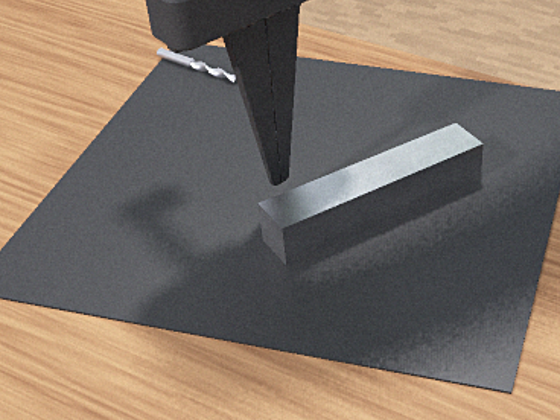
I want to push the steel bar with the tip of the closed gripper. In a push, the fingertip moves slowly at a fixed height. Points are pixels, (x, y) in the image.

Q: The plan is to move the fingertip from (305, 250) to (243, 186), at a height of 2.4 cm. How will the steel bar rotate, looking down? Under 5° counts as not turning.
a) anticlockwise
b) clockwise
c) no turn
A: b
